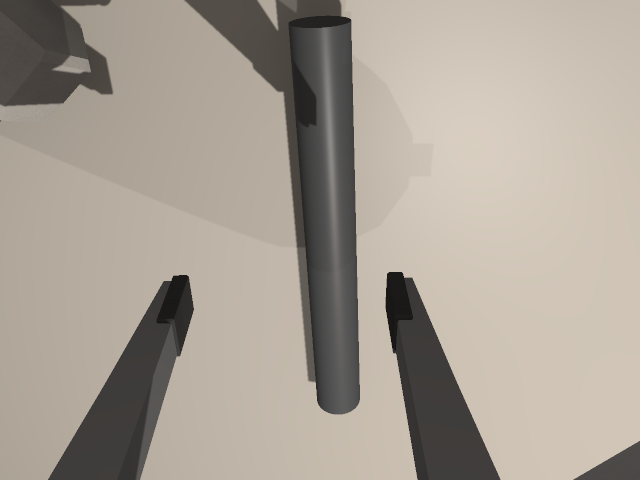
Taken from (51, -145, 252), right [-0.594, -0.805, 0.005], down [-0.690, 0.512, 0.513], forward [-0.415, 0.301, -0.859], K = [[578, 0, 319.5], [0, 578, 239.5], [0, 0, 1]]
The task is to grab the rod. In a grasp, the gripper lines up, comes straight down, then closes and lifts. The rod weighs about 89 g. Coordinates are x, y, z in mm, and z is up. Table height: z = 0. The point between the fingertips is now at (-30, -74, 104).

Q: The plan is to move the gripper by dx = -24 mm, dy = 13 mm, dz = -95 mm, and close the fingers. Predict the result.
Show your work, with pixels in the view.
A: Open fingertips: (243, 221) and (371, 219)
Their height above the table: 9 mm
Way in: clear.
The fingers overlap it by 16 mm from their tips.
Width at the pads: 25 mm
Once gripped, the pads press on it head-on.
Weight: about 89 g
Center of mass: (330, 245), 12 mm horizontally from the middle of where it's gripped
The pads can hold that.
Answer: It's held firmly, and lifts cleanly.

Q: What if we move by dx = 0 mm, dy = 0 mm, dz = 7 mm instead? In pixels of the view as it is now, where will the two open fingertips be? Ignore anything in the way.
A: (187, 305) and (388, 302)

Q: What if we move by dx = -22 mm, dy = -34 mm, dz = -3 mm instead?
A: (321, 280) and (514, 277)
